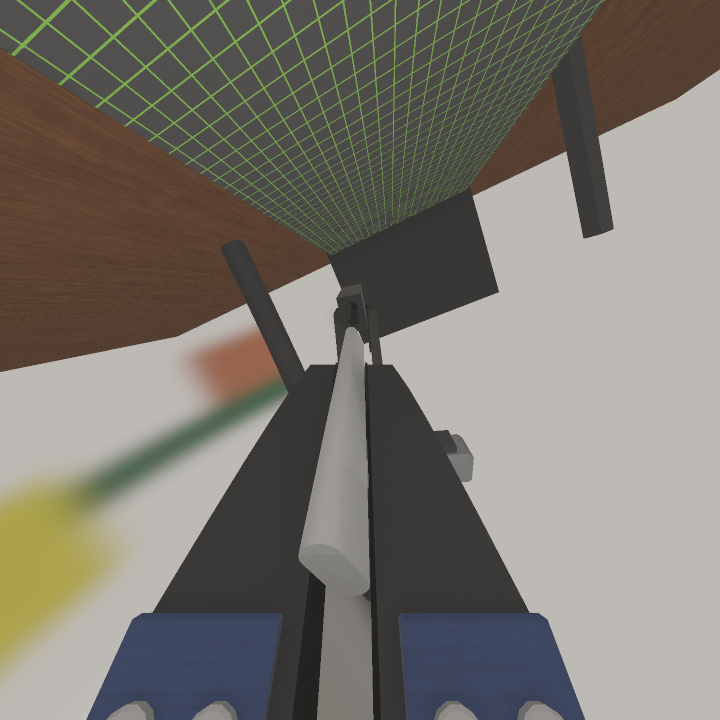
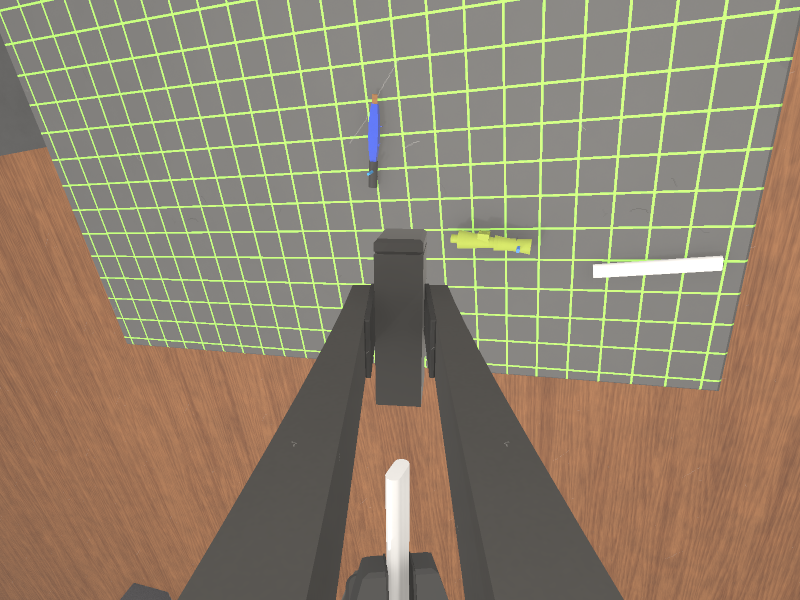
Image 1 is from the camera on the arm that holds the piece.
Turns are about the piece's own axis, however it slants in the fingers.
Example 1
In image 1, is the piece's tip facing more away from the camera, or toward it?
away
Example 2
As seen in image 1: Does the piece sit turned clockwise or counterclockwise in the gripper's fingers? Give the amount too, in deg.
29° counterclockwise
